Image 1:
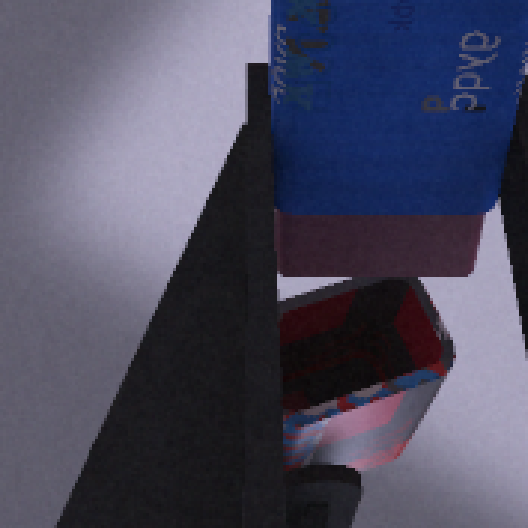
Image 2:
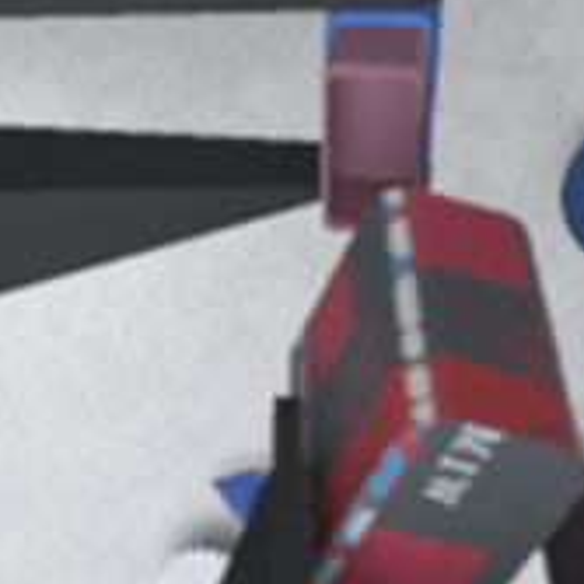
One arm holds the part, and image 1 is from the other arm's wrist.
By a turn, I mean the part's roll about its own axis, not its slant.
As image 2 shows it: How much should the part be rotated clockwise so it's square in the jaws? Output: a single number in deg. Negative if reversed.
-20.1
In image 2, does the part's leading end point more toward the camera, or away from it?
away
